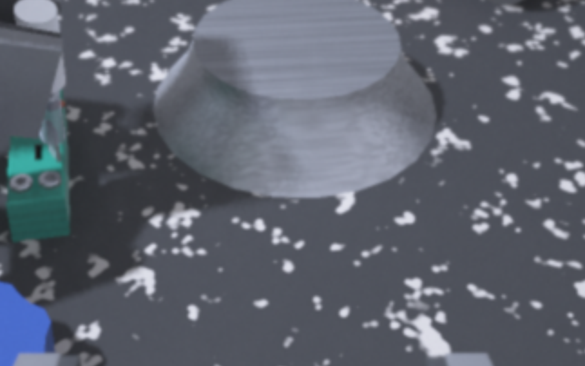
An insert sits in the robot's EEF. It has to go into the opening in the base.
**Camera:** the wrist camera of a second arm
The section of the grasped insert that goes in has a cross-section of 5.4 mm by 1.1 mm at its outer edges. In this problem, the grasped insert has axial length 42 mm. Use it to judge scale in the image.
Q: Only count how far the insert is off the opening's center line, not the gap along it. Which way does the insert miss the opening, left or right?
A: right

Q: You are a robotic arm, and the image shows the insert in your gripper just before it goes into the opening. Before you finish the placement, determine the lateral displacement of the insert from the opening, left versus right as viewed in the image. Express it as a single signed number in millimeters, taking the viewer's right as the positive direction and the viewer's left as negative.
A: +4 mm

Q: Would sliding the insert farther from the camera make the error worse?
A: No

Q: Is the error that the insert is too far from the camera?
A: No

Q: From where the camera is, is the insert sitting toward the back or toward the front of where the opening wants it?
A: front
